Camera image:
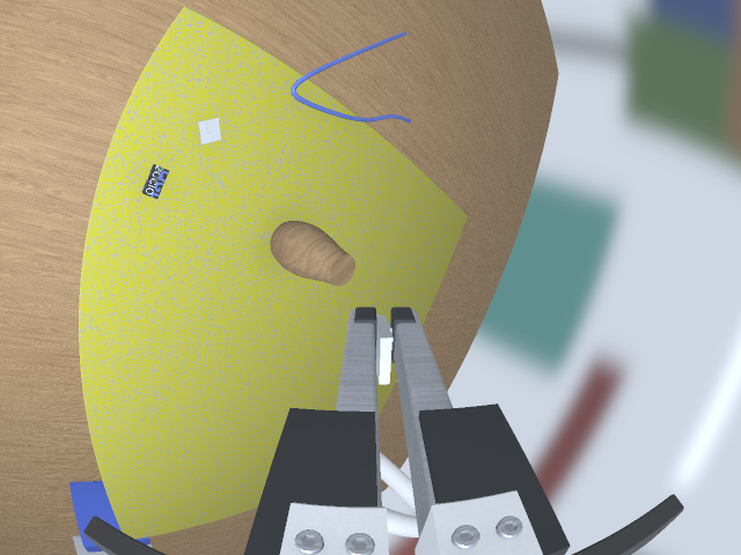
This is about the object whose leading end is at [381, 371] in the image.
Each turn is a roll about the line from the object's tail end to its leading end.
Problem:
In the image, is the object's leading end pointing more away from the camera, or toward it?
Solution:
away

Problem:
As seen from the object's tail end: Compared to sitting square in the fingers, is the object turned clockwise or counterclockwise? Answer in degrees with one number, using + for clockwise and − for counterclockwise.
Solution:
-6

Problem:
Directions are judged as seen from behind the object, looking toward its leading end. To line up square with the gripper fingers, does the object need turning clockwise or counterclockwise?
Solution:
clockwise
